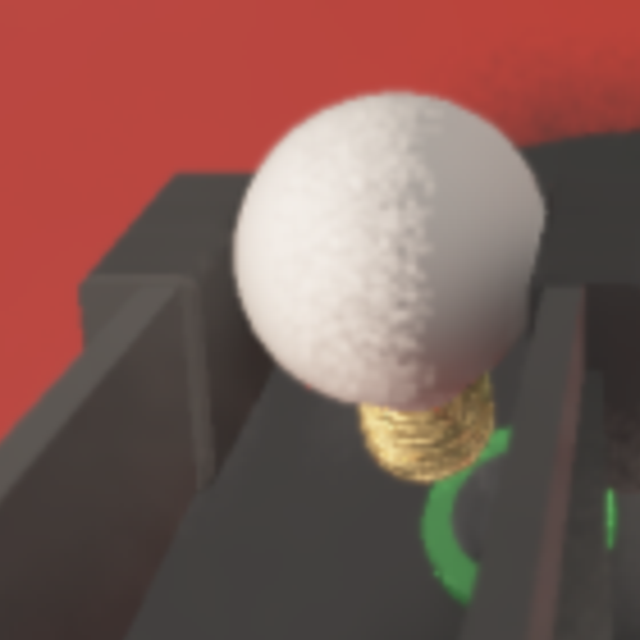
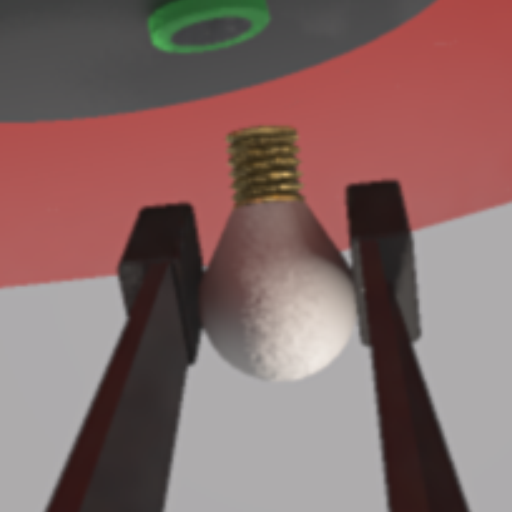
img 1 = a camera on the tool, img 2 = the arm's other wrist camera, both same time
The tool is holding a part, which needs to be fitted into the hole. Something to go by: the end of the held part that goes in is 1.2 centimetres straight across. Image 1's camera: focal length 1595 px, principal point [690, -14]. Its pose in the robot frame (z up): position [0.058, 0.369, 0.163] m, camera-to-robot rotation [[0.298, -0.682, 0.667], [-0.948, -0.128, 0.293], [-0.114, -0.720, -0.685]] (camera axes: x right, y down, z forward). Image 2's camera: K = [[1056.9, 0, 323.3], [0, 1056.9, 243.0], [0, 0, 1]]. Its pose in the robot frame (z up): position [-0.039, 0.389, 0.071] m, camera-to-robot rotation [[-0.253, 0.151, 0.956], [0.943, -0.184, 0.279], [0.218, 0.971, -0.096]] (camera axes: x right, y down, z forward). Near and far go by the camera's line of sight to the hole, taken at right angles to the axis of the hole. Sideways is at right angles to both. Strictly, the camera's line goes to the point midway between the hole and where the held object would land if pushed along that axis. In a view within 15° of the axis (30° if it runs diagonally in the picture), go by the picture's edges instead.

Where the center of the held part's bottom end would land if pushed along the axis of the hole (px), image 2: [237, 23]
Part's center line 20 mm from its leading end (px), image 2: [274, 257]
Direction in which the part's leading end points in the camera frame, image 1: [0.00, 0.73, 0.68]
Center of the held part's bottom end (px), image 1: [431, 426]
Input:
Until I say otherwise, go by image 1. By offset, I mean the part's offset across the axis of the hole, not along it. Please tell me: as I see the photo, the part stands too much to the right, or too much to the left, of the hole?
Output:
Too much to the left
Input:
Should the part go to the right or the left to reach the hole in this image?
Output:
The right
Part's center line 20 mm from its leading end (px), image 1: [404, 297]
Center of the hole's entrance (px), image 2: [211, 32]
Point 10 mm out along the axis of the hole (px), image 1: [497, 457]
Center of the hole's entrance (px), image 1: [516, 508]
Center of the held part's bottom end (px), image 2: [261, 132]
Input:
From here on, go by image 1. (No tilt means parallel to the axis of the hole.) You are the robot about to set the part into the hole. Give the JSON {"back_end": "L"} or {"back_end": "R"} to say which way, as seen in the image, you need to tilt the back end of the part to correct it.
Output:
{"back_end": "L"}
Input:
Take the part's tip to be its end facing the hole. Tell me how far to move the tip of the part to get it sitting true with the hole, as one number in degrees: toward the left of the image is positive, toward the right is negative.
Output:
-6°
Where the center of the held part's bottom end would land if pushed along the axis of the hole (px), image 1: [472, 522]
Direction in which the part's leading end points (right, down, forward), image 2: [-0.11, -0.99, 0.08]
